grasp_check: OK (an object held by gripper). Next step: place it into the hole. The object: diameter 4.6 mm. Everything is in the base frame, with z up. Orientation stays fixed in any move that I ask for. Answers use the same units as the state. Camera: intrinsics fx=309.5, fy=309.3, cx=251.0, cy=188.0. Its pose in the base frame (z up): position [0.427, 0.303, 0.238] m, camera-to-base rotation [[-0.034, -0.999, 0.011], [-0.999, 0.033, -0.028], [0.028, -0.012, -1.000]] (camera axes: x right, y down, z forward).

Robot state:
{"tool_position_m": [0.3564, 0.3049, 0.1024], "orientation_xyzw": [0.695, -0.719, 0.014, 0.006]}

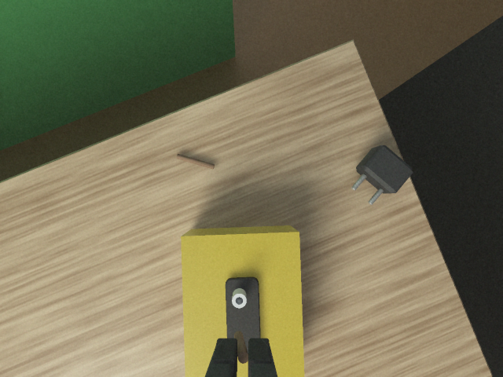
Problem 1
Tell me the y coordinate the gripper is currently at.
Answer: 0.3049 m
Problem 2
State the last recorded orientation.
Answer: [0.695, -0.719, 0.014, 0.006]
